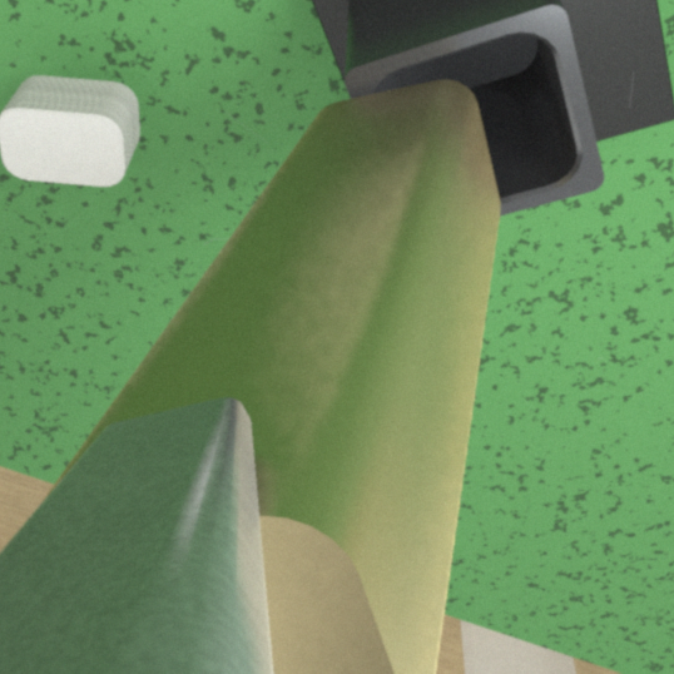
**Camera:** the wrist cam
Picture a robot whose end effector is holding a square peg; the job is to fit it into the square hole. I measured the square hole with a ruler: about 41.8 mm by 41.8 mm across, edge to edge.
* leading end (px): (406, 168)
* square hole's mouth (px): (477, 132)
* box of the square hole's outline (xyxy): [365, 25, 584, 222]
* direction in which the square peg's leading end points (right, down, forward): [0.25, -0.43, 0.86]
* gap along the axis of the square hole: 0.70 cm
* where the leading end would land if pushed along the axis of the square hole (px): (405, 153)
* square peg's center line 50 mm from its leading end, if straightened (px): (416, 310)

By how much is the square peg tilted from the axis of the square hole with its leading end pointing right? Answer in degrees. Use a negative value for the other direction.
9

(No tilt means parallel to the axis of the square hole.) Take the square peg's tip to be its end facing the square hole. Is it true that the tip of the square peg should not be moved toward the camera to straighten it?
No

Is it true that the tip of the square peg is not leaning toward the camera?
Yes

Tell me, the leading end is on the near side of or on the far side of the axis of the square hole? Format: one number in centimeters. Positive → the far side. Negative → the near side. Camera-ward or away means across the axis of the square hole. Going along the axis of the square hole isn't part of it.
0.30

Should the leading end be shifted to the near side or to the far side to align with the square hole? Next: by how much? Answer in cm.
near side, 0.30 cm

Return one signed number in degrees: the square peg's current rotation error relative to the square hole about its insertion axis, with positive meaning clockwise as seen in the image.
3
